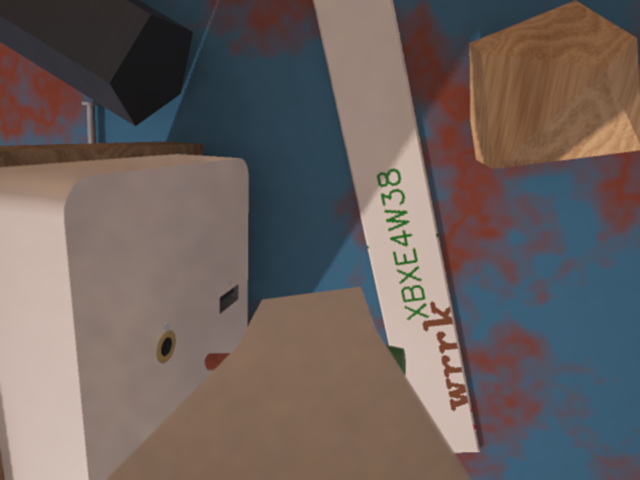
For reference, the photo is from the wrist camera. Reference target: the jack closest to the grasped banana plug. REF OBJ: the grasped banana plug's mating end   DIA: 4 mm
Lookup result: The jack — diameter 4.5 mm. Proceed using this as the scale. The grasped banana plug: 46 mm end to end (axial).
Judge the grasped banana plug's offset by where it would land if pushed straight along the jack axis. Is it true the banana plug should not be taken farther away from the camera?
Yes
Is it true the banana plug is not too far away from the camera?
No
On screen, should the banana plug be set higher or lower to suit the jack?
higher
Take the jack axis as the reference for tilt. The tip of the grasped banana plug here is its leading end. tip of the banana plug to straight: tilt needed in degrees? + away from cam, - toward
-6°
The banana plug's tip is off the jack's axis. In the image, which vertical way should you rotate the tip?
Up
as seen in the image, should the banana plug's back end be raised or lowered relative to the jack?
it should be lowered.
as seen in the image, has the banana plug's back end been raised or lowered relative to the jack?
it's been raised.
